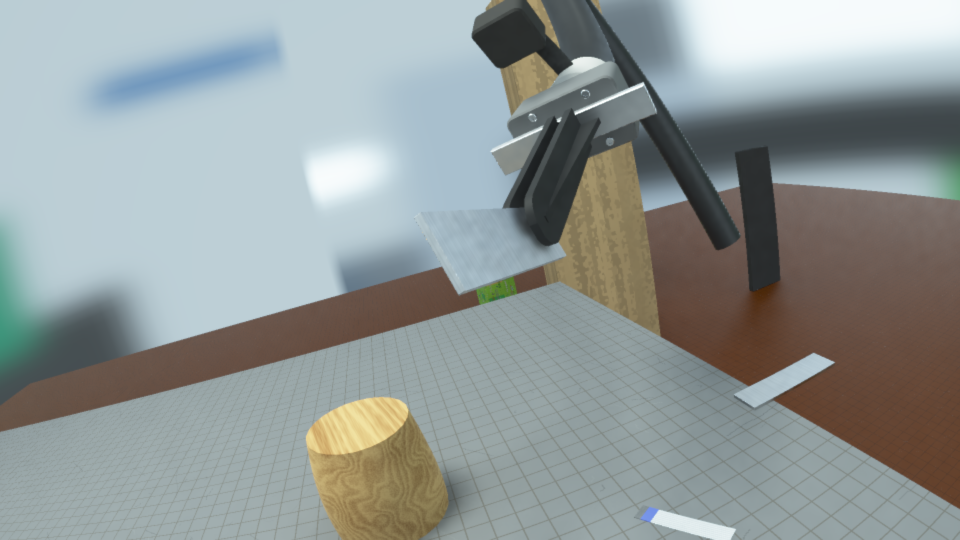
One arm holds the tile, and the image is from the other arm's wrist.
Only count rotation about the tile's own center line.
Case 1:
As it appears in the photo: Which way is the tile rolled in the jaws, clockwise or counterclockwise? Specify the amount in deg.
counterclockwise, 14°
